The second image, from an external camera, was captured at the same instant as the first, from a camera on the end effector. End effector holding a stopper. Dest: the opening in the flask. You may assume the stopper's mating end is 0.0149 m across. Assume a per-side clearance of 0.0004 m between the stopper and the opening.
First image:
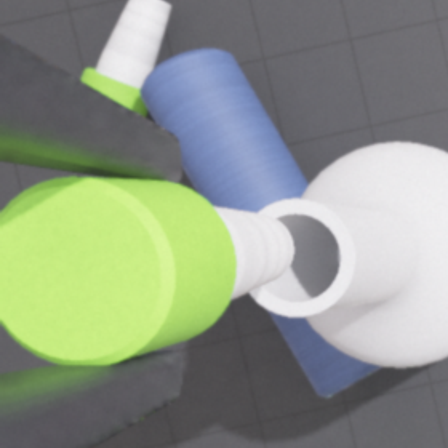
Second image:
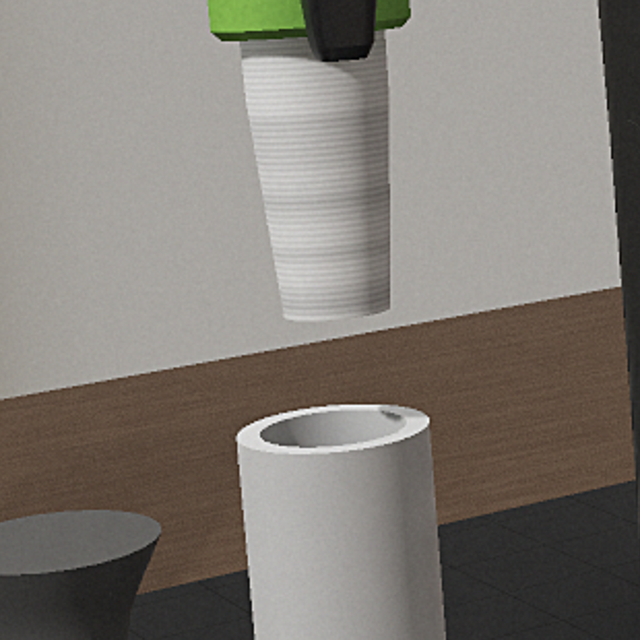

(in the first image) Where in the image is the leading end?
[258, 248]
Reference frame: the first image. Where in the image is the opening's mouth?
[296, 257]
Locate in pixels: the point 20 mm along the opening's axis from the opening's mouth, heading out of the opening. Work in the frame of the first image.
[246, 259]
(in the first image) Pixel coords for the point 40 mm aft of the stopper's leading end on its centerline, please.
[109, 269]
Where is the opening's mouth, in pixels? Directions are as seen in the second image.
[333, 428]
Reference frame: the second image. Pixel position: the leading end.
[337, 312]
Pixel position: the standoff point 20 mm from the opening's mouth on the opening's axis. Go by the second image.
[318, 245]
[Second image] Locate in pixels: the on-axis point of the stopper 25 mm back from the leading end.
[316, 77]
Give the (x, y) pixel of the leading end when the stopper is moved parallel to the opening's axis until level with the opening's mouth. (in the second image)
[347, 429]
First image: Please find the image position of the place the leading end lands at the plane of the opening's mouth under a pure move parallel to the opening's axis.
[289, 248]
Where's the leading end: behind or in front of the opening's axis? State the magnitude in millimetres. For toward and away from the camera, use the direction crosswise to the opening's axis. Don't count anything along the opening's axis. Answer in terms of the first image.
behind, 1.1 mm
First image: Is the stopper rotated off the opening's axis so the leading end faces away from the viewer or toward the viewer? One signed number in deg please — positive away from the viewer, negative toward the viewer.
0
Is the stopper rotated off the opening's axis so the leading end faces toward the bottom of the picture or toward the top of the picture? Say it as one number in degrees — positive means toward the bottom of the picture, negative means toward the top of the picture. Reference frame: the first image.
-3
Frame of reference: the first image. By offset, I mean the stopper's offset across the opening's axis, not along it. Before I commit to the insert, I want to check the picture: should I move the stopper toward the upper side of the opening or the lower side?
Move it toward the lower side in the picture.
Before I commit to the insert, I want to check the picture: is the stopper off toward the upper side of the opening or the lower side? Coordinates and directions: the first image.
It's off toward the upper side in the picture.
